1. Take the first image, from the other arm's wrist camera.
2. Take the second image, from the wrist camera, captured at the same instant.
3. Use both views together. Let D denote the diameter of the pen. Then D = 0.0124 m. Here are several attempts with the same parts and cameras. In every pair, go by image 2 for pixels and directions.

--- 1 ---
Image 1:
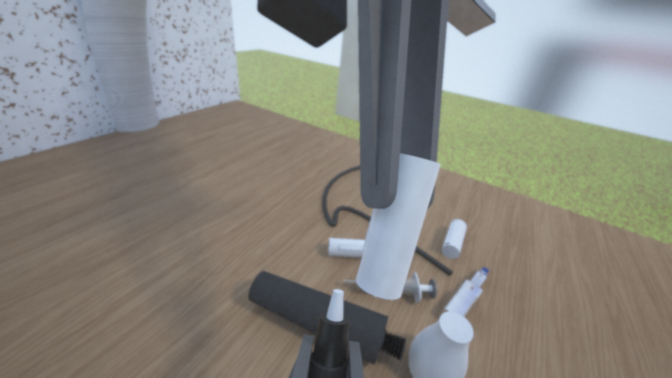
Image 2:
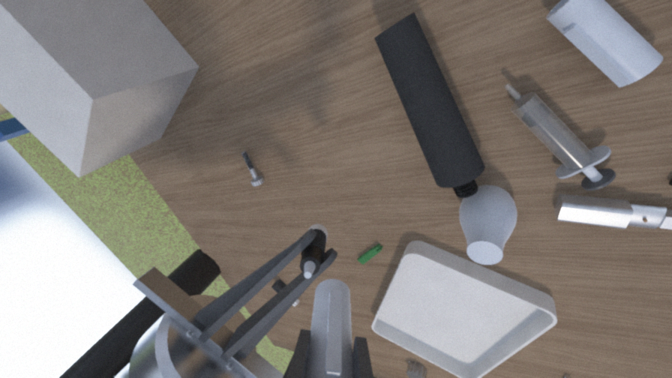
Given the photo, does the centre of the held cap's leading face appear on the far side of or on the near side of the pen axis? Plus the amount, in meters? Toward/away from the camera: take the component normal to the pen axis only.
Far side, 0.0064 m

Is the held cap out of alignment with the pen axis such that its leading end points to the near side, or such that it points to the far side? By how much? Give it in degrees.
Near side, 9 degrees

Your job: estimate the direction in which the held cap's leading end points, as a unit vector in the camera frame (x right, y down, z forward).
[0.02, -0.36, 0.93]

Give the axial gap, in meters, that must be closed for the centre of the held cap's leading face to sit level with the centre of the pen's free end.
0.0024 m

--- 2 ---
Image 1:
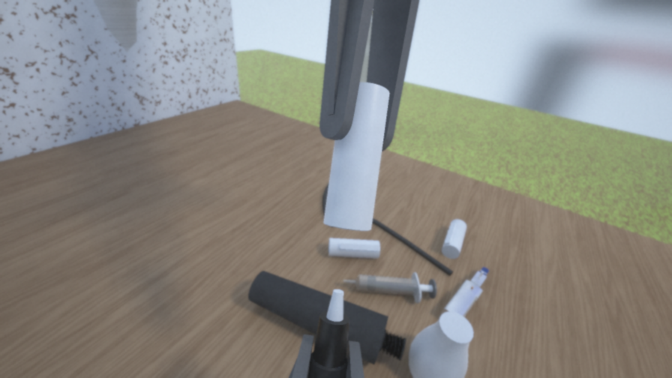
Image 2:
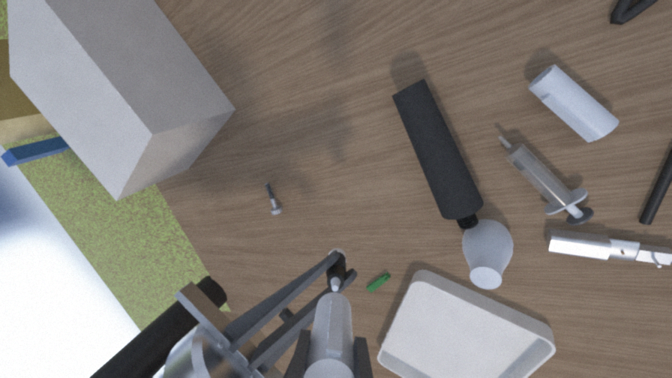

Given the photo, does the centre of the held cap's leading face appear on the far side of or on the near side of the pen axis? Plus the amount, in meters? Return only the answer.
0.0000 m

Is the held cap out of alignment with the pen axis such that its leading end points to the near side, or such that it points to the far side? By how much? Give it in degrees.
0 degrees

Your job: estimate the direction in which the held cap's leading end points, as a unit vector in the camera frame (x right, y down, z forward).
[0.02, -0.08, 1.00]

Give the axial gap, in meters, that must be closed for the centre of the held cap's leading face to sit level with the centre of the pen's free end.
0.0243 m

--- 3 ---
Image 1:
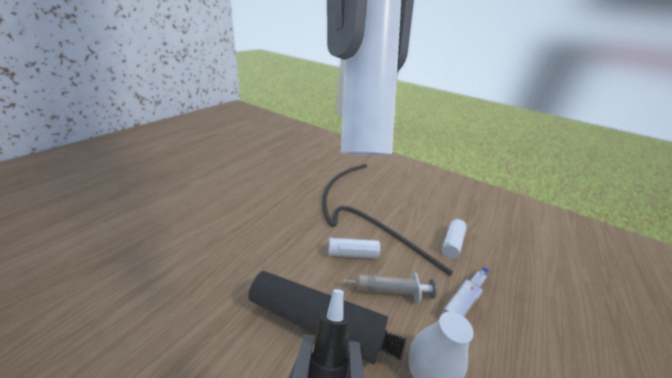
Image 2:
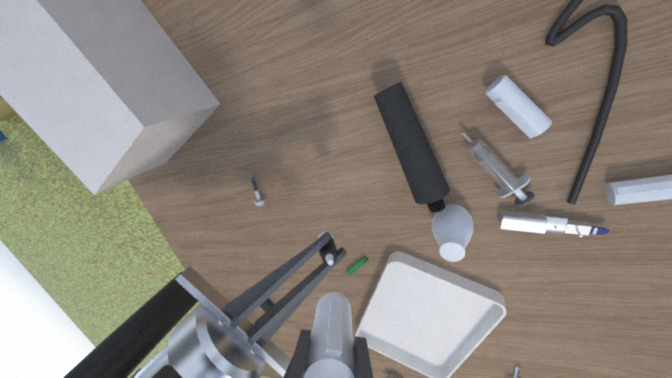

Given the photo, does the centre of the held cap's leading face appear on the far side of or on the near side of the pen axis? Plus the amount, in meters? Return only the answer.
Far side, 0.0057 m

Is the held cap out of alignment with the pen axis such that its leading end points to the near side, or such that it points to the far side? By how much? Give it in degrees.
Far side, 2 degrees

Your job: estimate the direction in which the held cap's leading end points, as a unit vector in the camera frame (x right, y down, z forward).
[0.02, -0.08, 1.00]

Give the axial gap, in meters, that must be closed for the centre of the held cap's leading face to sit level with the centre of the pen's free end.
0.0511 m

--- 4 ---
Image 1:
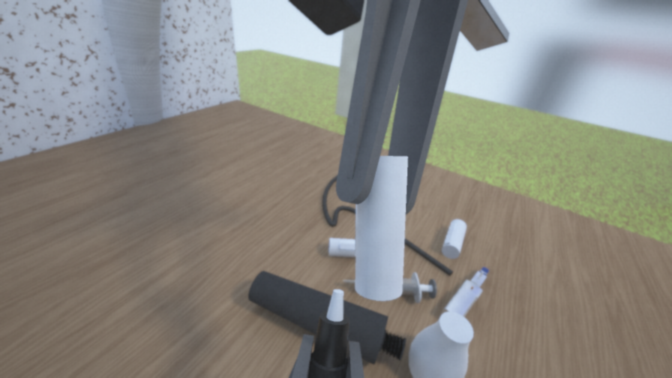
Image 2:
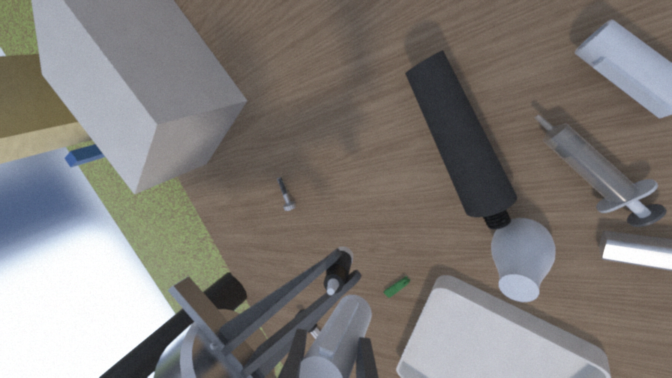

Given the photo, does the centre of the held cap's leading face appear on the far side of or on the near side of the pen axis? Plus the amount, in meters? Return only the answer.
Far side, 0.0058 m

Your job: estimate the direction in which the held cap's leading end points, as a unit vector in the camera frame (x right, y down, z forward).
[0.30, -0.06, 0.95]

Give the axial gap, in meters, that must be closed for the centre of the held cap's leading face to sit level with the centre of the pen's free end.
0.0016 m
